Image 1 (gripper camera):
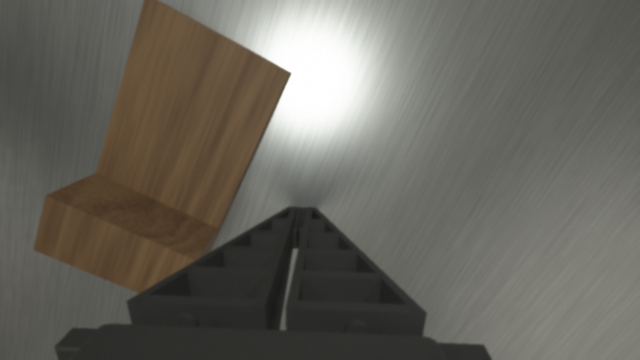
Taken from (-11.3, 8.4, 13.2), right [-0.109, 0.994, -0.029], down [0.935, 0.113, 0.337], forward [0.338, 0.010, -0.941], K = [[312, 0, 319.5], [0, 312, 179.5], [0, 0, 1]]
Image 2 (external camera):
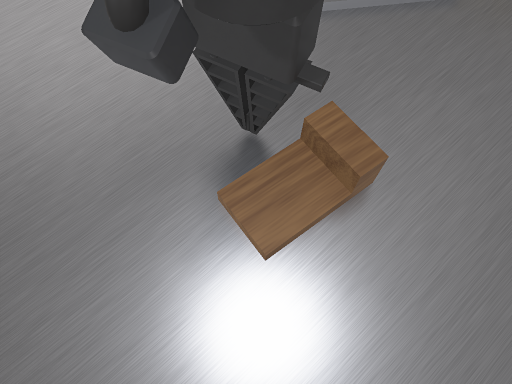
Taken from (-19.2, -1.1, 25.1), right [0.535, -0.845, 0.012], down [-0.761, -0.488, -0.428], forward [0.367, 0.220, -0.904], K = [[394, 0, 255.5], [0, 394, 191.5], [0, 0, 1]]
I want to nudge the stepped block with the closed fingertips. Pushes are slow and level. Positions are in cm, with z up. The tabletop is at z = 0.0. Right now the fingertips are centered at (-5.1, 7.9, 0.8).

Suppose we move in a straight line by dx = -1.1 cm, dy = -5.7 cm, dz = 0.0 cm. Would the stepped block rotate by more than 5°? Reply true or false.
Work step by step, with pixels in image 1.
The push goes from (302, 216) to (170, 177).
In image 1, it goes mostly left.
The center of mass is at (167, 177). Projected to the push's height, it's at (171, 174).
The push's line passes through the center of mass.
Pushing left, through the center of mass, slides it with almost no turn.
Answer: false

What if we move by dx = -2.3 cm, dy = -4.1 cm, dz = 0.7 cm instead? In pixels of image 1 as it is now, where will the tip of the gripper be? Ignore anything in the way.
(202, 159)
